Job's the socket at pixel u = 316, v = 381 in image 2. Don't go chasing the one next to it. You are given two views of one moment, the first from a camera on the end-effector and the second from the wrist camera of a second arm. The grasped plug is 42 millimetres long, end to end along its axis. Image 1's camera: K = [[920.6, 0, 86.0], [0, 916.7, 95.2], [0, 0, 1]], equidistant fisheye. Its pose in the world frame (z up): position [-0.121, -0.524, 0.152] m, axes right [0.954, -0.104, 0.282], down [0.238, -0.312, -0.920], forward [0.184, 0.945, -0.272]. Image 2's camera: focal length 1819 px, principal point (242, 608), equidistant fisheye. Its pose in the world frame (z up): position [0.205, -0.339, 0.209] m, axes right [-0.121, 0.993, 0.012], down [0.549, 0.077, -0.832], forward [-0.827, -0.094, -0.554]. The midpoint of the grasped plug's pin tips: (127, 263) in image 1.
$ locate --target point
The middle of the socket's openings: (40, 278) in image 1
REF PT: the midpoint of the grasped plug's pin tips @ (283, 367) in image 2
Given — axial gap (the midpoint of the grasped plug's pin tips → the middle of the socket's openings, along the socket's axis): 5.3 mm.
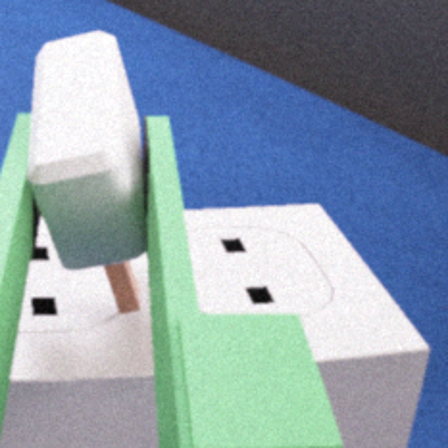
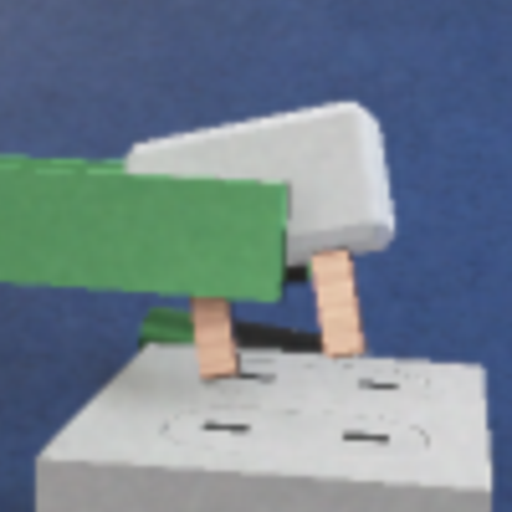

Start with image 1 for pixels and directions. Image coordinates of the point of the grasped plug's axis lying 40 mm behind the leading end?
(74, 101)

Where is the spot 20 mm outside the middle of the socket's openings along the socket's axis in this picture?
(40, 190)

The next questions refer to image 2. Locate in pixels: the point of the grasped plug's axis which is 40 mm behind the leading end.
(251, 141)

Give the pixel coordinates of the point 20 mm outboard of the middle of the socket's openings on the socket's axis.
(322, 271)

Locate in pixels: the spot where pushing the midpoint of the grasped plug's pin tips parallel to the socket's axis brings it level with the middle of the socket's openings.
(282, 398)

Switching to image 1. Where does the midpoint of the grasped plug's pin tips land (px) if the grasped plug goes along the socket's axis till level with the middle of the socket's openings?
(126, 286)

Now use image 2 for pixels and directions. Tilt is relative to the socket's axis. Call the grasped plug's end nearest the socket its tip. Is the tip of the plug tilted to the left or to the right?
The tip is tilted to the right.

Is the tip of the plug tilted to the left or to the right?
The tip is tilted to the right.

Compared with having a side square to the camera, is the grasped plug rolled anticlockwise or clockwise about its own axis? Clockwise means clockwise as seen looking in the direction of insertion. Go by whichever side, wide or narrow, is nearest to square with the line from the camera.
Clockwise

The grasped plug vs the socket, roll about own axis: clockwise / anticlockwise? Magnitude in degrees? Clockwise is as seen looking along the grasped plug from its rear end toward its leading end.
Clockwise, 8 degrees

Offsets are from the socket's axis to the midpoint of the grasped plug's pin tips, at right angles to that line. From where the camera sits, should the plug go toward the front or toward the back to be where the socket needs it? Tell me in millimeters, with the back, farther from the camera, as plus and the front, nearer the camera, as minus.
+16.8 mm

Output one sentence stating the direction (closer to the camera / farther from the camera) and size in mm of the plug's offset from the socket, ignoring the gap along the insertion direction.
The plug is 16.8 mm closer to the camera.

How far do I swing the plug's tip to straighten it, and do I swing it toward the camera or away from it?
18°, away from the camera

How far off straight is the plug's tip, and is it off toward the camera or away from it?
18°, toward the camera
